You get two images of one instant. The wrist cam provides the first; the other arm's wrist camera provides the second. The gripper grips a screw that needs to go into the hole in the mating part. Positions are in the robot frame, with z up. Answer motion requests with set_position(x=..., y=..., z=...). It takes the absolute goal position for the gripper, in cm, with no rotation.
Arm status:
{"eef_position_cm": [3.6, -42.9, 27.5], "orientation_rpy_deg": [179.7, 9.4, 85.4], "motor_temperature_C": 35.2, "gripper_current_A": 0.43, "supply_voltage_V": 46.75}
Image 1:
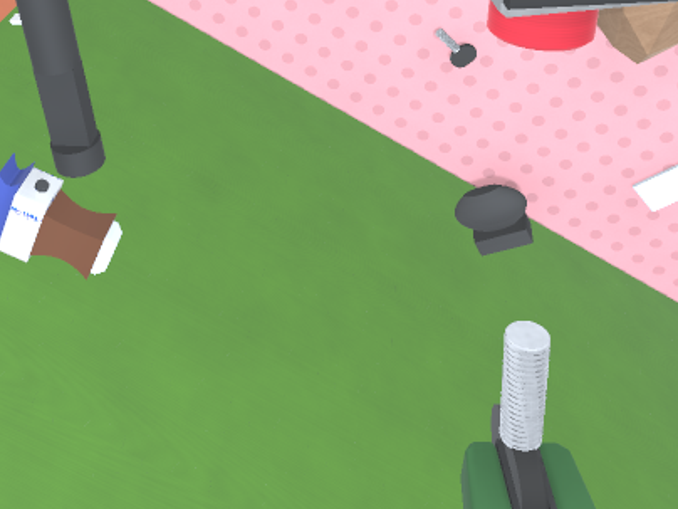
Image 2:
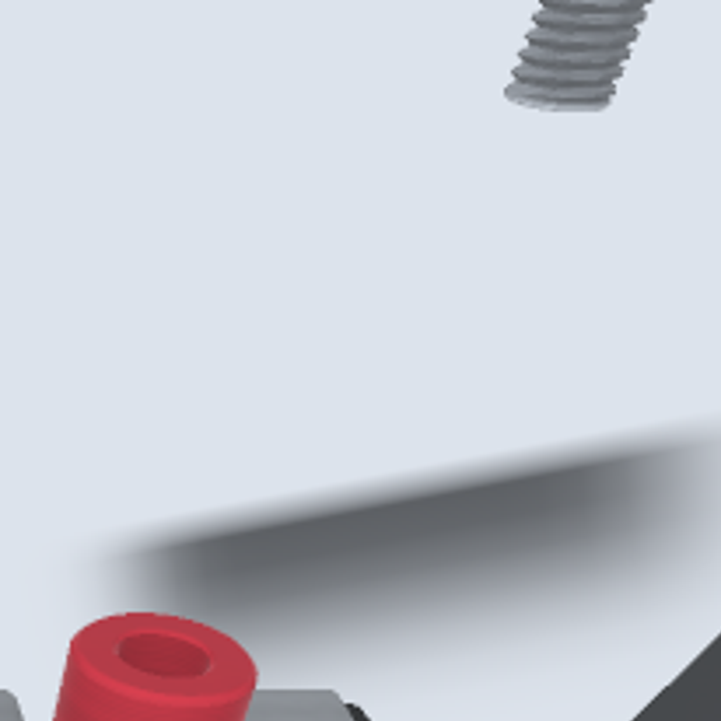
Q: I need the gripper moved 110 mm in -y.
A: set_position(x=3.6, y=-53.9, z=27.5)
